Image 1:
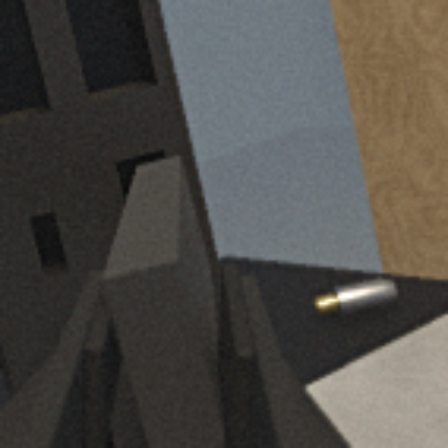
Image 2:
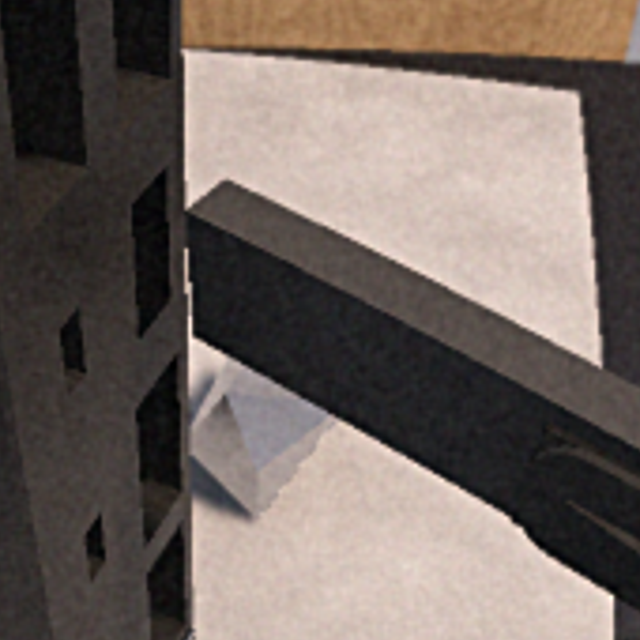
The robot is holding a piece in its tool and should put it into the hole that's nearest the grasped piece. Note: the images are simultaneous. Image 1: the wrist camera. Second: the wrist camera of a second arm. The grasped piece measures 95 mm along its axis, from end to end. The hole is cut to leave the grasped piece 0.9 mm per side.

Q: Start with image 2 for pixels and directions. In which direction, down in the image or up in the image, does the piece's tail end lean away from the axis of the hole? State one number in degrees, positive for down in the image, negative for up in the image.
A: 8
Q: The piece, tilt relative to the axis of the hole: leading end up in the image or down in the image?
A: up
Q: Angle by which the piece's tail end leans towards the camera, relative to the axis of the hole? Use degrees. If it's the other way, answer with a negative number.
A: 9
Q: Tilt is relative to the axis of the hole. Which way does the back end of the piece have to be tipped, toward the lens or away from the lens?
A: Away from the lens
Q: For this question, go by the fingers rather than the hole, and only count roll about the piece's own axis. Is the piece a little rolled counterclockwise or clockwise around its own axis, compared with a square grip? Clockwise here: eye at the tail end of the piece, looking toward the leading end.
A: counterclockwise
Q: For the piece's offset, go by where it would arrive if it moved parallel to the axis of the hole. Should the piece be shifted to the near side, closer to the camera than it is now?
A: Yes
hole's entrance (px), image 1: (154, 216)
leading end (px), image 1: (174, 219)
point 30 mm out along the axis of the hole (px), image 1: (178, 240)
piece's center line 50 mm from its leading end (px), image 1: (172, 278)
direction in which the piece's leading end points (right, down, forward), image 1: [-0.01, -0.17, 0.99]
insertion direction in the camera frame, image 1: [-0.22, -0.13, 0.97]
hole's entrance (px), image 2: (152, 255)
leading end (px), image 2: (208, 259)
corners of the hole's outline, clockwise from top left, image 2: (166, 164), (170, 299), (138, 341), (131, 205)
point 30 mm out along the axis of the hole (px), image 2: (308, 308)
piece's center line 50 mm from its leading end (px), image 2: (450, 388)
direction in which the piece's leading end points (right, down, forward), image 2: [-0.78, -0.48, 0.40]
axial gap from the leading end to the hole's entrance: 9.3 mm
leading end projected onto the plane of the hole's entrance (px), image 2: (161, 244)
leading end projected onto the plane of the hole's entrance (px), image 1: (167, 213)
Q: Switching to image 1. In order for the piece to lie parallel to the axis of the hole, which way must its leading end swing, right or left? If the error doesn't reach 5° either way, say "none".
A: left
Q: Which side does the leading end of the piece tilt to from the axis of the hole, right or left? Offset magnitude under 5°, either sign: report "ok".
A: right
